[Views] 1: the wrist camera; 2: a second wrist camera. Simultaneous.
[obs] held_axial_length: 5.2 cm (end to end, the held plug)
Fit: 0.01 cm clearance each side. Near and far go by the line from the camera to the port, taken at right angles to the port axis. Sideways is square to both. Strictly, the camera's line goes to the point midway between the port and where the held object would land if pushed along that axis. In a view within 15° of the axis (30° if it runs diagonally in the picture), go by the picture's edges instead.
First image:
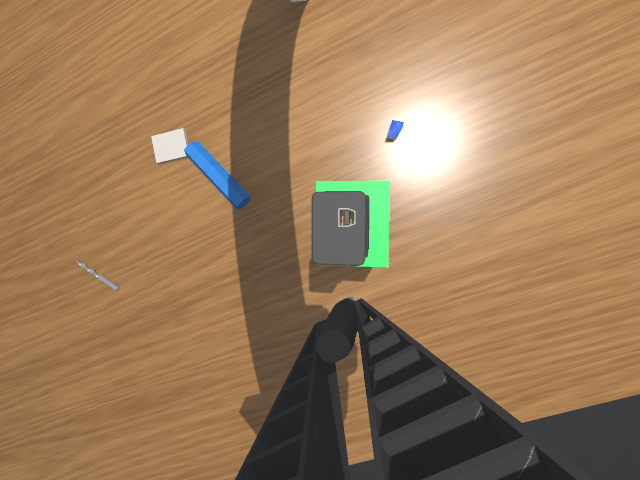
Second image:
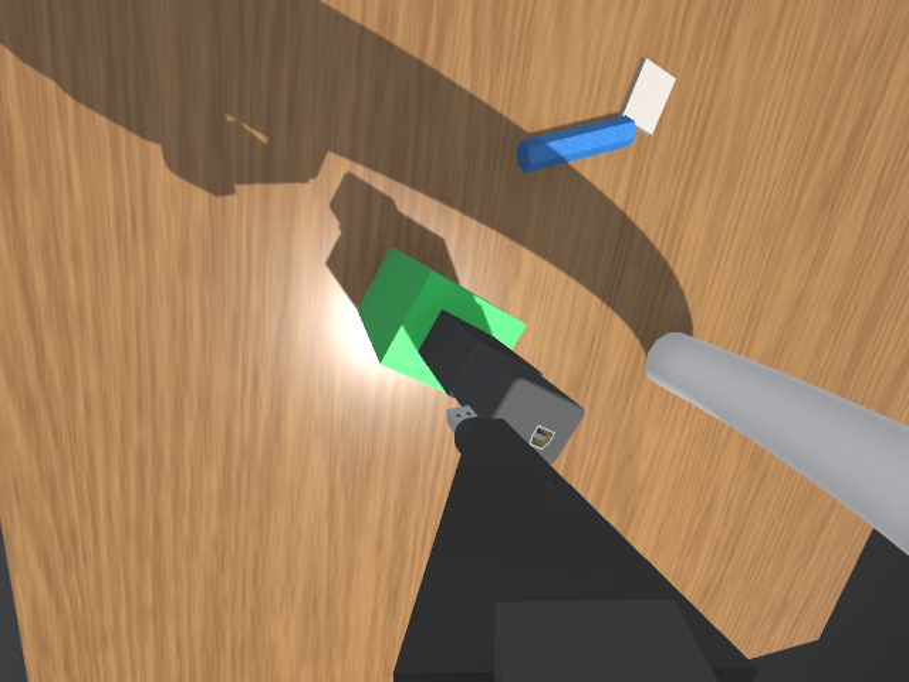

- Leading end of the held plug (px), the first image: x=349, y=305
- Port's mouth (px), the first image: x=346, y=217
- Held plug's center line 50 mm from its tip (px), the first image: x=334, y=343
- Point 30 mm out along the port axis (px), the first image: x=340, y=217
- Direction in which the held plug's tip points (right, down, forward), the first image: [0.20, -0.05, 0.98]
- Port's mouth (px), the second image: x=541, y=438
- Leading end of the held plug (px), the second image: x=457, y=416
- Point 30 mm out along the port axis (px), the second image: x=585, y=483
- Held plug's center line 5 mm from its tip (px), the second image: x=462, y=423
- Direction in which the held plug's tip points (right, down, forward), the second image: [-0.34, -0.30, 0.89]
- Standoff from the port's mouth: 8.1 mm
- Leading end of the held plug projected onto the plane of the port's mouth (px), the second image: x=450, y=406
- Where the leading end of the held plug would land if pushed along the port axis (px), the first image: x=350, y=300
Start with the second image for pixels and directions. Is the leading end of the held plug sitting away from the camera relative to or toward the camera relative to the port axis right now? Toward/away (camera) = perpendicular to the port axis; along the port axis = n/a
Toward
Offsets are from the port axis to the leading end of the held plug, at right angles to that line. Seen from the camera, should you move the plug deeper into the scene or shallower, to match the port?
Deeper
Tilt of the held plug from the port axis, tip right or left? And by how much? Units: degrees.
Left, 2 degrees
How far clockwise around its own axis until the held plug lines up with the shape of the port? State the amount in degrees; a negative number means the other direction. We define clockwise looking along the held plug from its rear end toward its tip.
33
